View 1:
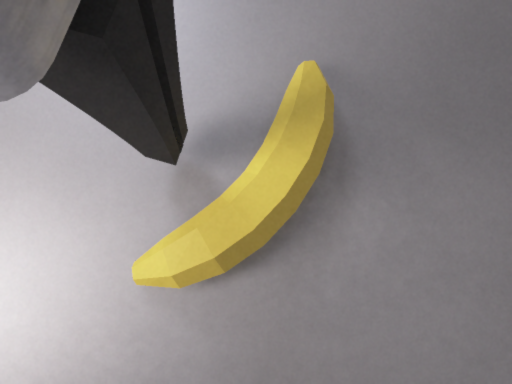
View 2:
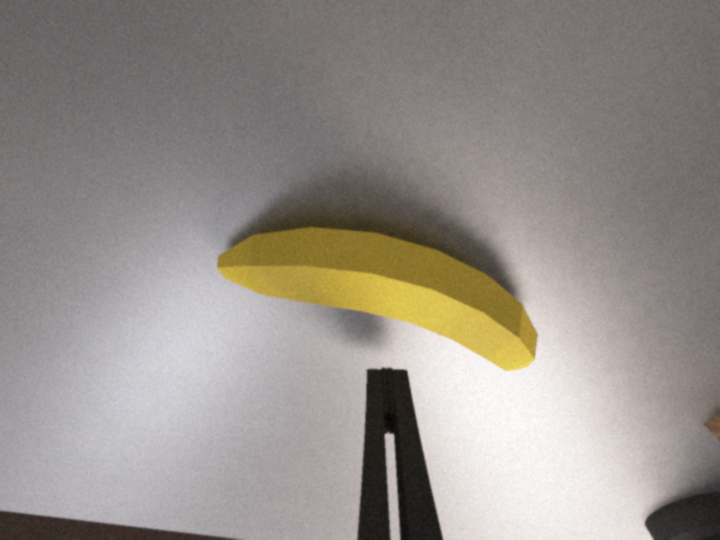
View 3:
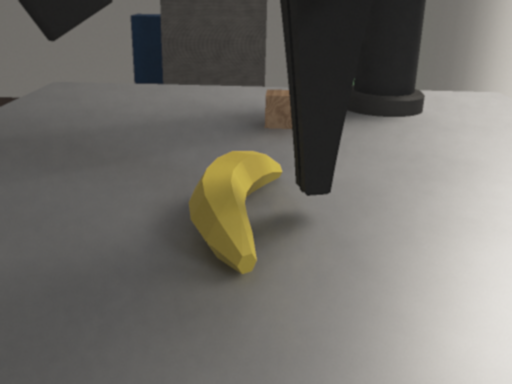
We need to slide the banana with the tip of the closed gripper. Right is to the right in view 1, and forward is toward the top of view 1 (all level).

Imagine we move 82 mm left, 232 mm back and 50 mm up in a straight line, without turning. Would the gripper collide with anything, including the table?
No.
